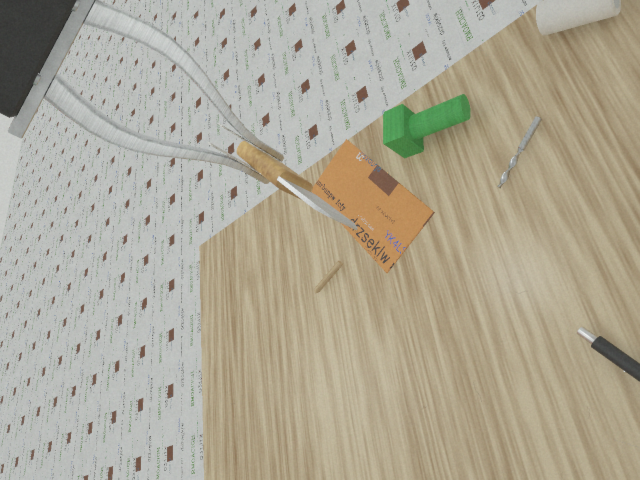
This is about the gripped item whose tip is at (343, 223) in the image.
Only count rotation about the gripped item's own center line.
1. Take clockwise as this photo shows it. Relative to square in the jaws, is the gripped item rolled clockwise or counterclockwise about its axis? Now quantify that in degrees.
3 deg counterclockwise
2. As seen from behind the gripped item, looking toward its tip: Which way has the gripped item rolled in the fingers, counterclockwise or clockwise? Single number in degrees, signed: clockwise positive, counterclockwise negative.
3
